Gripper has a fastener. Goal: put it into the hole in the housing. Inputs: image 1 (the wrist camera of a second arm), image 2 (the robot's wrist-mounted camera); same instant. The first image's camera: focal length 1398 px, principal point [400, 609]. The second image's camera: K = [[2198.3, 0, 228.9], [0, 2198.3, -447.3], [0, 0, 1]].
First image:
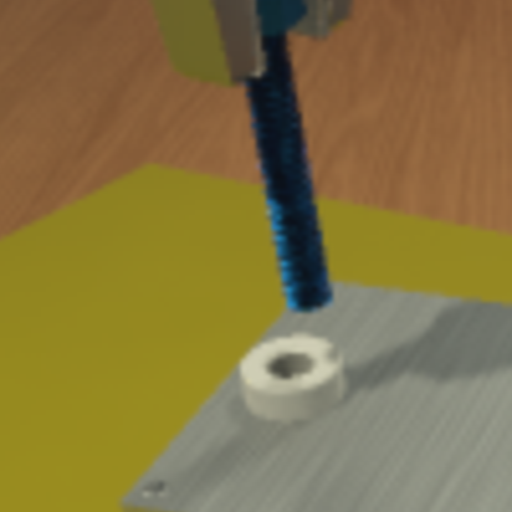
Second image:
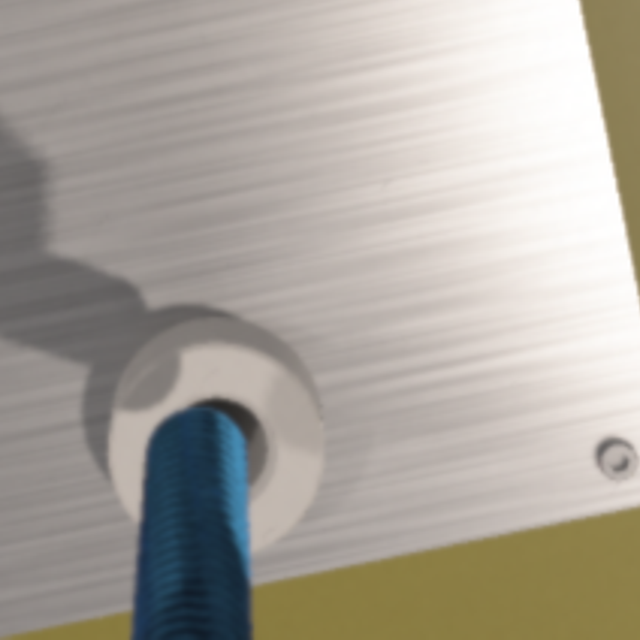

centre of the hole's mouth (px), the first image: [290, 362]
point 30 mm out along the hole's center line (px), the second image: [215, 595]
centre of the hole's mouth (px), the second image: [216, 452]
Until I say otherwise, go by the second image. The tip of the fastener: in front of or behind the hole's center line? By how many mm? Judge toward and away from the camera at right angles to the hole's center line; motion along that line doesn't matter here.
in front, 6.1 mm
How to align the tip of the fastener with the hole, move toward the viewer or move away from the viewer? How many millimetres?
away, 6.1 mm
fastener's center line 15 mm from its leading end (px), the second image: [194, 534]
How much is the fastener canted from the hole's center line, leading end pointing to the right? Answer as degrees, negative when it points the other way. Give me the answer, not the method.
-0.2
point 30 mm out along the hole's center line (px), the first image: [270, 233]
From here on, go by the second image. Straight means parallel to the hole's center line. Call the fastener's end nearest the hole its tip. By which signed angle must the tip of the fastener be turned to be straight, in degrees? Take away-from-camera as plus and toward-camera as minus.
+2.8°
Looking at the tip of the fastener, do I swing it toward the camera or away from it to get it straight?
Away
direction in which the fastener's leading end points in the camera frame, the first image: [0.12, 0.76, 0.64]
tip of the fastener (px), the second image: [195, 454]
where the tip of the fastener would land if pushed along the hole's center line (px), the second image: [197, 392]
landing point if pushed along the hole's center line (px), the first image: [318, 364]
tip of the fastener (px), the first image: [309, 301]
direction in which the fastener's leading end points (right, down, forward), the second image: [0.00, -0.06, 1.00]
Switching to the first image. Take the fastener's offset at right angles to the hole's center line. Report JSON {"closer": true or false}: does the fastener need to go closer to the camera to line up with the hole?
{"closer": false}
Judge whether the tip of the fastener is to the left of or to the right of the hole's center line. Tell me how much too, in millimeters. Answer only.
right, 5.8 mm
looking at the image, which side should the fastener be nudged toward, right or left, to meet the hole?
left
